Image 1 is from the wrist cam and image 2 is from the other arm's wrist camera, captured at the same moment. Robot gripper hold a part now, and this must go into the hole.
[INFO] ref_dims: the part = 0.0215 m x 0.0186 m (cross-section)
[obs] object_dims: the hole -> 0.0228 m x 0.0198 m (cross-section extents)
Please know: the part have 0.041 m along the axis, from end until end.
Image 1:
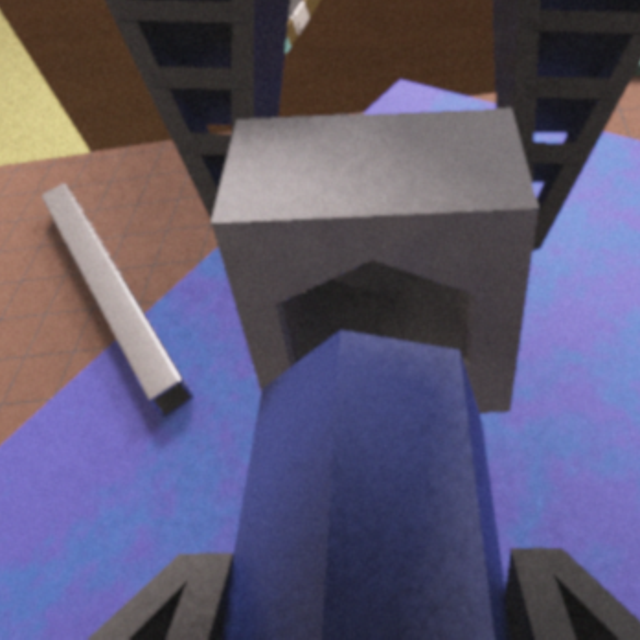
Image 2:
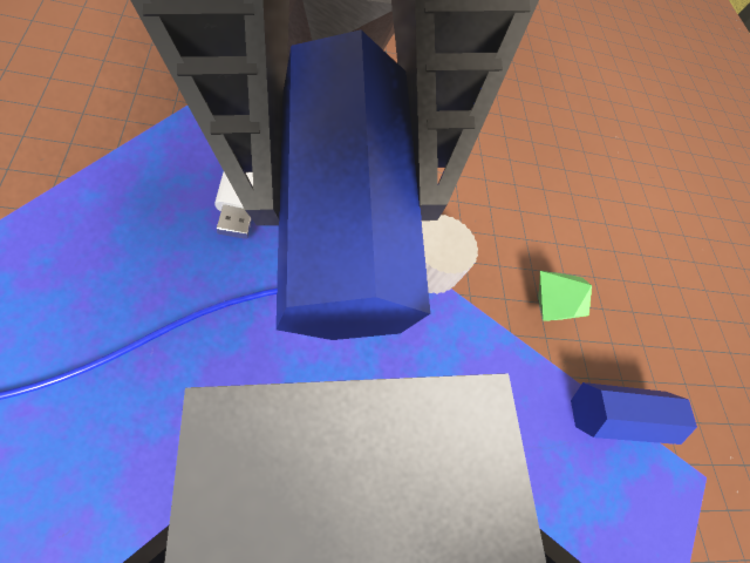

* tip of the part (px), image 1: [375, 405]
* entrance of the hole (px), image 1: [378, 335]
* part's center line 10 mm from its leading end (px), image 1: [374, 505]
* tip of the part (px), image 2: [350, 322]
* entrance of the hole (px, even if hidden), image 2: [351, 412]
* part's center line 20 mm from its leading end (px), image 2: [346, 193]
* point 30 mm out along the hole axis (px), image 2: [343, 220]
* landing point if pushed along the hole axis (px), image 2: [354, 406]
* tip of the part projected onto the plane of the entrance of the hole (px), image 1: [374, 313]

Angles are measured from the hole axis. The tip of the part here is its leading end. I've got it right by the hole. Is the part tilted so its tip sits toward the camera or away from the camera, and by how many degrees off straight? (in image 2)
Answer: Tip away from the camera, 5°

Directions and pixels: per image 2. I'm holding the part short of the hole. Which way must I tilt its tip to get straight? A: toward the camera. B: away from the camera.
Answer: A

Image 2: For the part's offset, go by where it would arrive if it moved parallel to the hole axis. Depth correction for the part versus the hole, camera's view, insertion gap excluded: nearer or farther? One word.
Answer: farther

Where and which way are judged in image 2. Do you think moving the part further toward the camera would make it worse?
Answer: Yes

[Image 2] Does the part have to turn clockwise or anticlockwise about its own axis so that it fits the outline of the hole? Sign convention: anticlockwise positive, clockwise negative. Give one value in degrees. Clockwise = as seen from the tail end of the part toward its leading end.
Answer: -13

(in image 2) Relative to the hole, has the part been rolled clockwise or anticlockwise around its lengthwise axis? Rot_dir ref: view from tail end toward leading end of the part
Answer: anticlockwise
